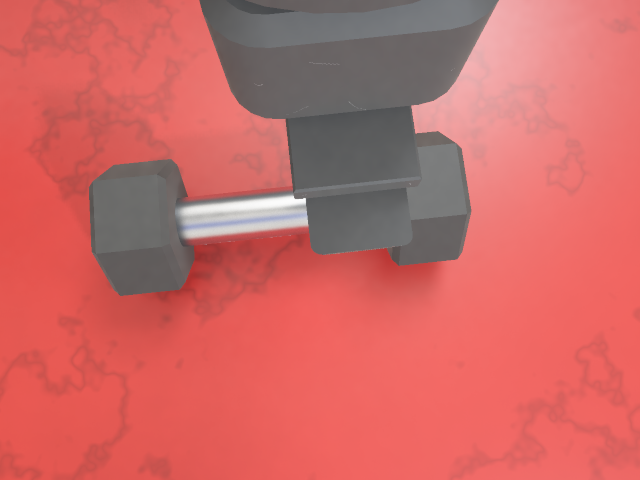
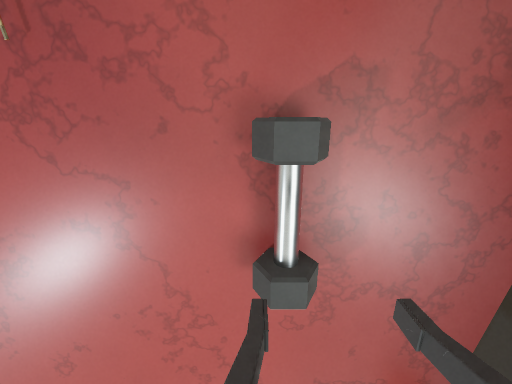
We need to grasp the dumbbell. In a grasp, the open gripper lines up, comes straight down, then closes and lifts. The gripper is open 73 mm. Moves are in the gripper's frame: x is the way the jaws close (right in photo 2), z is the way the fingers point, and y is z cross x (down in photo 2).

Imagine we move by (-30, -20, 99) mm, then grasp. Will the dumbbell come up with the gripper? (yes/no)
yes

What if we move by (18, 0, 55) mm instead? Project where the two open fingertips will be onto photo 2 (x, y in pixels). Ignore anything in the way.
(285, 256) and (377, 255)

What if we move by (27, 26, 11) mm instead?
(307, 328) and (420, 328)

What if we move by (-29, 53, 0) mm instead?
(219, 376) and (334, 375)

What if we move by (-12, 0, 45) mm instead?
(247, 263) and (344, 262)
